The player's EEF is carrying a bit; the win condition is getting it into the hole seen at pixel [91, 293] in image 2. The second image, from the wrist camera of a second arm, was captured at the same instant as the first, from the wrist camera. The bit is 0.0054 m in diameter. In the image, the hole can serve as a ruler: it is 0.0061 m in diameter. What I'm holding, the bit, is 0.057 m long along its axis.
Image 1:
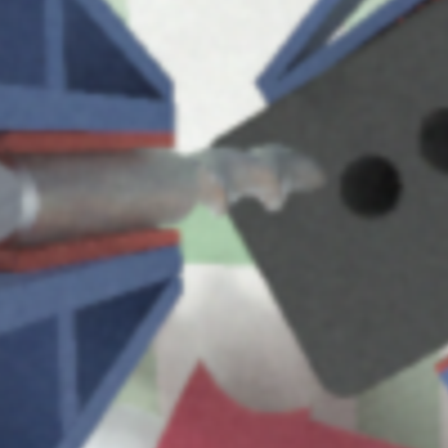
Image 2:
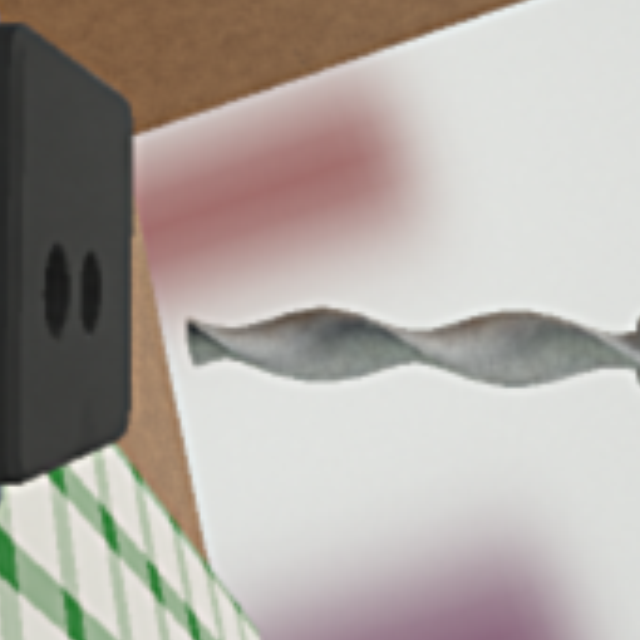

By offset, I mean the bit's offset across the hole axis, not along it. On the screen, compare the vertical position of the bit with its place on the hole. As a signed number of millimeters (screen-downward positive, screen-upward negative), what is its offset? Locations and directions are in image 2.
+3.5 mm
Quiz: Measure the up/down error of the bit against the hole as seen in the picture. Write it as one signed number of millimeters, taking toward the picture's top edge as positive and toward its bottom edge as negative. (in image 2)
-3.5 mm
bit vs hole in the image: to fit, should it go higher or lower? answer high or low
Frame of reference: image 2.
high
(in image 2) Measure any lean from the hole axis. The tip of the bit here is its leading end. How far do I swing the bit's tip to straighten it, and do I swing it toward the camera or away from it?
3°, toward the camera
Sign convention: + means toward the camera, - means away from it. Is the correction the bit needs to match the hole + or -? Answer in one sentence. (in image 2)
The correction is +.
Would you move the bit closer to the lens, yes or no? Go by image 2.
Yes
